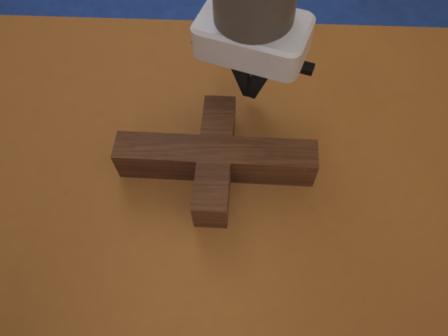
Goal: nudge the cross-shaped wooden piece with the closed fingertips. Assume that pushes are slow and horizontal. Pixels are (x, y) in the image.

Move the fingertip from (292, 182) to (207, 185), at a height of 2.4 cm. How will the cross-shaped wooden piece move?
It slides, and turns clockwise by about 20° (seen from above).
